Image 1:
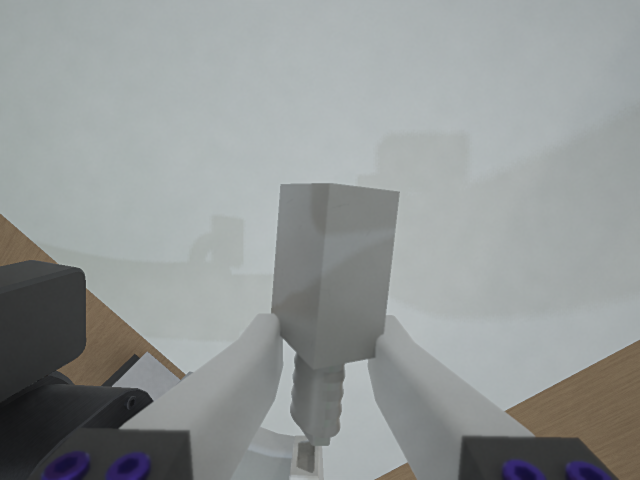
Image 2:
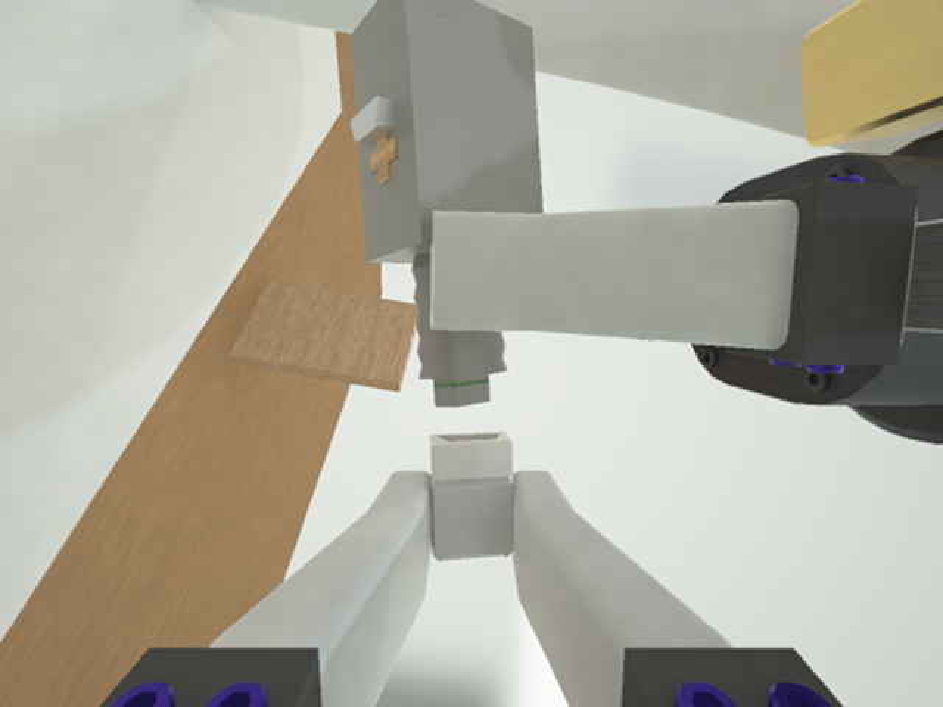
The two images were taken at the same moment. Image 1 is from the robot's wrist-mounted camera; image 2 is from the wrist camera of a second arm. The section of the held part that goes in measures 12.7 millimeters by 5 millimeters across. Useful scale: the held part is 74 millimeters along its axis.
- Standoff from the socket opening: 6.5 mm
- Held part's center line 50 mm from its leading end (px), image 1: (327,272)

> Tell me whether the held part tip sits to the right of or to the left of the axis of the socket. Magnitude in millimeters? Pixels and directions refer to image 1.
Right, 1.8 mm
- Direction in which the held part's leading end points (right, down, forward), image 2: [0.07, 1.00, 0.04]

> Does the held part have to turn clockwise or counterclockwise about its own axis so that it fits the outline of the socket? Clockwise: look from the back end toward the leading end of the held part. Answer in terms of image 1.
Clockwise

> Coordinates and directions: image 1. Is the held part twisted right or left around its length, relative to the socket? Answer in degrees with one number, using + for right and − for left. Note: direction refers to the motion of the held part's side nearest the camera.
30
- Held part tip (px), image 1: (312,434)
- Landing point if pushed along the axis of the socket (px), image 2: (466,435)
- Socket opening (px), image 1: (306,454)

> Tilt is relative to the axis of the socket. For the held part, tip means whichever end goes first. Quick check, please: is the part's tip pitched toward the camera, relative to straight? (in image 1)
Yes

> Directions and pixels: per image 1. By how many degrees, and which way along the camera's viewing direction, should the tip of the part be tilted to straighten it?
3° away from the camera
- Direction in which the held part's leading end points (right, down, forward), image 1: [-0.09, 0.99, 0.11]

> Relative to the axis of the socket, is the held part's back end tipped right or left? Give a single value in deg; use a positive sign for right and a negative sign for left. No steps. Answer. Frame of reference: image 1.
3

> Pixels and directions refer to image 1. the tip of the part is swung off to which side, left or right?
left
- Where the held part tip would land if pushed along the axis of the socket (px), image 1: (312,453)
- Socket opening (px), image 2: (470,437)
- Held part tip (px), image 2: (466,403)
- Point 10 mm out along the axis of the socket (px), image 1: (306,424)
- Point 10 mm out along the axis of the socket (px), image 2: (469,387)
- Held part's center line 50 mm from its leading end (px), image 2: (450,154)

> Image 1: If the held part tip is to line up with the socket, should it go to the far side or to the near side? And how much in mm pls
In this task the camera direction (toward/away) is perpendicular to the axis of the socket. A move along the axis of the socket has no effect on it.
Near side, 0.4 mm

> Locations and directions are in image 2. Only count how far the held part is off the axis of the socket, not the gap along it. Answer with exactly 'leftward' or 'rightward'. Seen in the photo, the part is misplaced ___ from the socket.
leftward

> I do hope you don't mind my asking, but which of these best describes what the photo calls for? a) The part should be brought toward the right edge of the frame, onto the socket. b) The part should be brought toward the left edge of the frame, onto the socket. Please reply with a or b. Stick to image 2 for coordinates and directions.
a
